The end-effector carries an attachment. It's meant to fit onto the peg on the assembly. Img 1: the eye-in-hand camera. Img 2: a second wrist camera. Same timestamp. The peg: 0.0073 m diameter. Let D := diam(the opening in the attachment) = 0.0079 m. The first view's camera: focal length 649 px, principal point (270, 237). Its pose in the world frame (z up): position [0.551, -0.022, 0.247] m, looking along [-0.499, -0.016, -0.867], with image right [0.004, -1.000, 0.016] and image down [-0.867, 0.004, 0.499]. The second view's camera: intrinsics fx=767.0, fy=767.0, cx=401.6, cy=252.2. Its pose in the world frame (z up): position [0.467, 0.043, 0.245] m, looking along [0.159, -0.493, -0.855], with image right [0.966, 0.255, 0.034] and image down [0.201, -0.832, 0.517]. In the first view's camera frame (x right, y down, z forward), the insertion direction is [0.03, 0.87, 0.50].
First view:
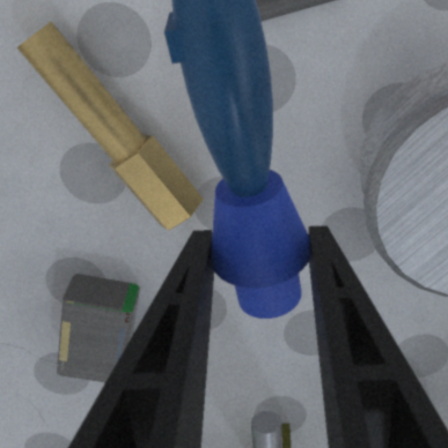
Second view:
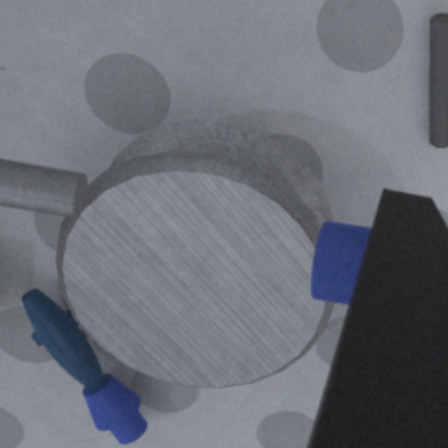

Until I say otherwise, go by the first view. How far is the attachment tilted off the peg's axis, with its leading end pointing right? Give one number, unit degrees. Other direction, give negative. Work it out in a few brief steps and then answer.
Leading end at (270, 296)
50 mm back along its center line: (226, 67)
If it were straight, that would be at (259, 49)
The difference has a component of 33.6 px left
At about 6.23 px/mm, that's 33.6 / 6.23 = 5.4 mm
Its back end leans asin(5.4 / 50) = 6° that way, so its leading end points right
So: +6

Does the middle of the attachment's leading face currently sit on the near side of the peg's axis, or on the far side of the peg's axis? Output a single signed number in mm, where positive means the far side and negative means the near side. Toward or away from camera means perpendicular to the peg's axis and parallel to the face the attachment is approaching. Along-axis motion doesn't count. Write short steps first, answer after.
The first view: leading end at (270, 296), peg at (266, 422)
The second view: leading end at (319, 259), peg at (80, 196)
Let g be the gap along the axis, d the offset away from the first view's camera, and s the offset to the right in the first view
s ≈ 2.2 mm
In the first view it looks 24.6 mm out along the axis: 0.7 g + 0.72 d - 0.01 s = 24.6
In the second view it looks 37.0 mm out along the axis: 0.97 g + 0.22 d + 0.13 s = 37.0
Solving: g = 38.6 mm, d = -3.3 mm
So: -3.3

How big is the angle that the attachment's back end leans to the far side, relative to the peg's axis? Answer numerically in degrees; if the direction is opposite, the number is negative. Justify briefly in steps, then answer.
If it were straight, the attachment would be seen about 55° from end-on
It's seen about 46° from end-on
Its back end leans 55 - 46 = 9° to the near side, so its leading end points to the far side
So: -9

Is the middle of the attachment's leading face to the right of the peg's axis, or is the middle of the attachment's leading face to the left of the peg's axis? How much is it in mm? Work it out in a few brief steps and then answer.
Leading end at (270, 296), peg at (266, 422)
Gap along the axis ≈ 38.8 mm
Pushed straight on, it lands at (275, 432)
Its miss has a component of 9.1 px right
Scale that way ≈ 4.24 px/mm
Offset = 9.1 / 4.24 = 2.1 mm
So: 2.1 mm right
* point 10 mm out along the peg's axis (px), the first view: (264, 390)
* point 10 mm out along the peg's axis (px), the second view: (144, 207)
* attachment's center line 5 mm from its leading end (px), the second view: (349, 264)
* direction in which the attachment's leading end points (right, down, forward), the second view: [-0.99, -0.16, 0.04]
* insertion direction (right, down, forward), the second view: [-0.98, -0.17, -0.14]
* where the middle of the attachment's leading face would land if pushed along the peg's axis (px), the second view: (73, 218)

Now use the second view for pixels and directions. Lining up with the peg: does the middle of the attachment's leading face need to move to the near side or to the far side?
far side

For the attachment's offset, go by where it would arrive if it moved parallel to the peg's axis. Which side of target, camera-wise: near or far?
Near.

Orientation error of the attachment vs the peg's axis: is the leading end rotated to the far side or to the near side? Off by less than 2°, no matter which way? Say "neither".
far side

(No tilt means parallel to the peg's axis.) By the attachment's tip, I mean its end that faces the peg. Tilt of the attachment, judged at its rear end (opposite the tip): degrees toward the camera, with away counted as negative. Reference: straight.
11°
